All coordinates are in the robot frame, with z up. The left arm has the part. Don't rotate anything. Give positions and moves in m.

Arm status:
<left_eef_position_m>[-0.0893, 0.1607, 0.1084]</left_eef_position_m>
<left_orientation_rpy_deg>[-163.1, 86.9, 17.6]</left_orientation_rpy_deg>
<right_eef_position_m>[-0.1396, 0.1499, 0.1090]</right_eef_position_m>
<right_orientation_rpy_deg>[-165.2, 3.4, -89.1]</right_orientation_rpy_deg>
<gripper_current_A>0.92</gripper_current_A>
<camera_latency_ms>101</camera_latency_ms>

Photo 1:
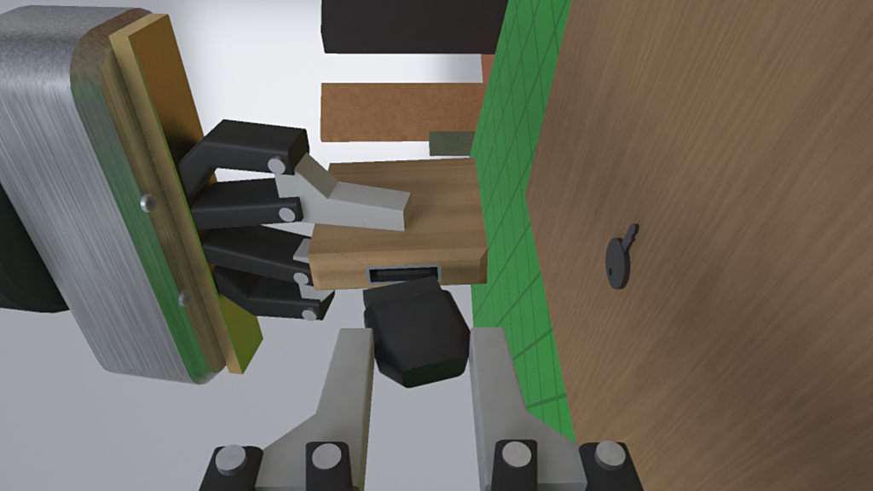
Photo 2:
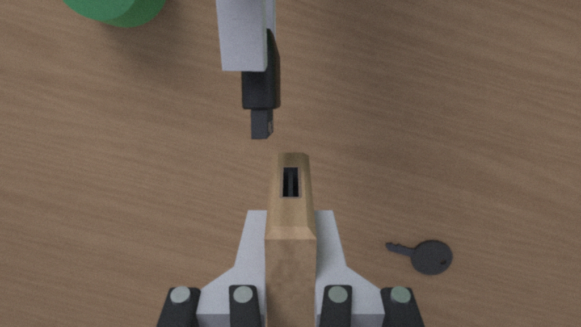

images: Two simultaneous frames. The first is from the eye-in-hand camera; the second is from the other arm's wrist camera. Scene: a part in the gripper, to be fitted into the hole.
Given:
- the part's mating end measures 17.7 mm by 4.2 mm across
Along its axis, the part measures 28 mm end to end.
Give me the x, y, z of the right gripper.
[-0.1396, 0.1499, 0.1090]
